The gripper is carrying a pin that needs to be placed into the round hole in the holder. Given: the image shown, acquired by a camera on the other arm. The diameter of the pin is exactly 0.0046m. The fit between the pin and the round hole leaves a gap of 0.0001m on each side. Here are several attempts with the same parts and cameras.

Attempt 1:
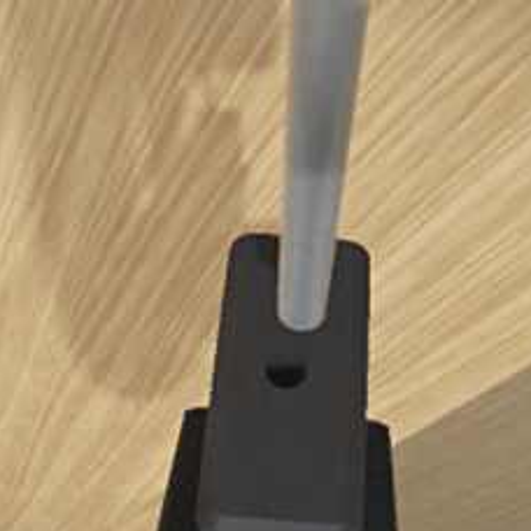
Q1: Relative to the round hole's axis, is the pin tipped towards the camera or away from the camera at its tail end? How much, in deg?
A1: 0°
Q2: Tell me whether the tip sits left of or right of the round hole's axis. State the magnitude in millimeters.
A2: 1.2 mm right
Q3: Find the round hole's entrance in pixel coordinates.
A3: [285, 369]

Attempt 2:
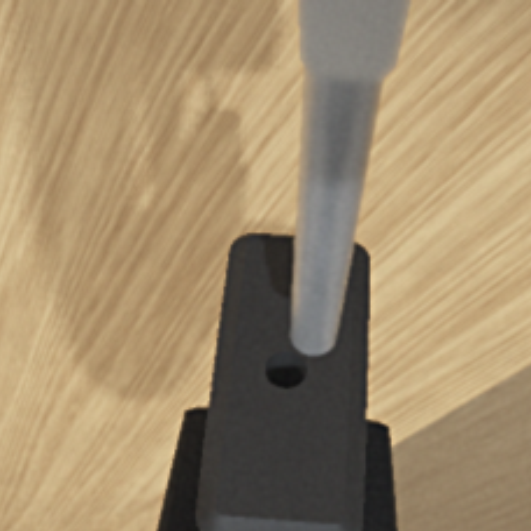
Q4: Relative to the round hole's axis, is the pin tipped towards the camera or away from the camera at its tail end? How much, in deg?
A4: 4° towards
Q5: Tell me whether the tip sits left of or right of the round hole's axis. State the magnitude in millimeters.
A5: 2.6 mm right
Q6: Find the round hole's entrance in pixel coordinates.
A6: [285, 369]

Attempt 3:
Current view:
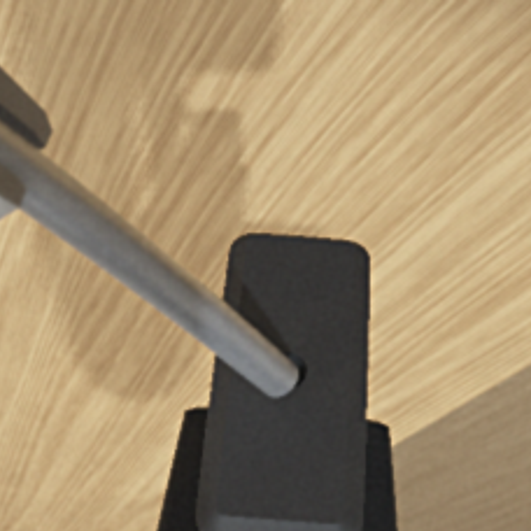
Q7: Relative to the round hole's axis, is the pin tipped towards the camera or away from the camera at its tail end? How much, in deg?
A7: 2° away
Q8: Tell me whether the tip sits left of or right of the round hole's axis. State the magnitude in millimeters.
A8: 0.2 mm left
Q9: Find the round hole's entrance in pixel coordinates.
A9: [285, 369]
